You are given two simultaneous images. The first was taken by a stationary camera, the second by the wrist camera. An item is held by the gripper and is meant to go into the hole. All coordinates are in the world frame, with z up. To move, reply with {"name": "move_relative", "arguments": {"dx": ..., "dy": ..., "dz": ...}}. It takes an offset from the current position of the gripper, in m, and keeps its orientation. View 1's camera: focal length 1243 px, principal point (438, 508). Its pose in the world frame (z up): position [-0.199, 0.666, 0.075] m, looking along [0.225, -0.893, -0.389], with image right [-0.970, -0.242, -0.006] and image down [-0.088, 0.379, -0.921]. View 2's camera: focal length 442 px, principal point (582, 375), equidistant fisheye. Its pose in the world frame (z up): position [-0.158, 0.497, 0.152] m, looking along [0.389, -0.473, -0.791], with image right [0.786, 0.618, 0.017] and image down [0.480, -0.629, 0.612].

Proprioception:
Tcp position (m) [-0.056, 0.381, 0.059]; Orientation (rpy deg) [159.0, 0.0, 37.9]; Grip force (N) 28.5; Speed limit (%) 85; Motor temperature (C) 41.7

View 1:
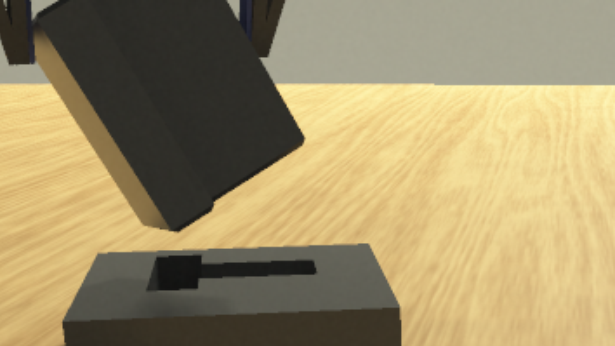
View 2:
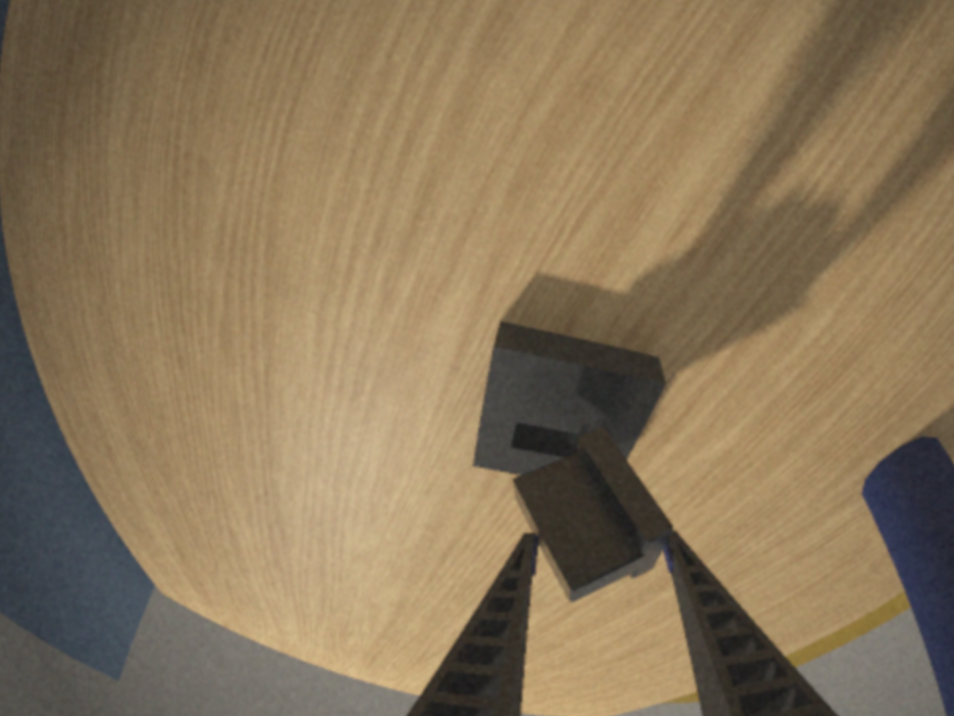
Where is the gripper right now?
[-0.056, 0.381, 0.059]
